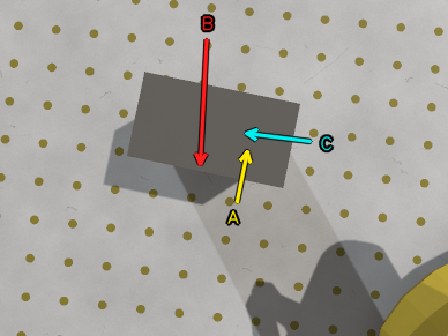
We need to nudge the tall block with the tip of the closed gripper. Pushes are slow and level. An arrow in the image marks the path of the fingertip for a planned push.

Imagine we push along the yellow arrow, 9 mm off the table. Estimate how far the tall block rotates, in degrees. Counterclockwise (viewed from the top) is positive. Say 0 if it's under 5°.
24
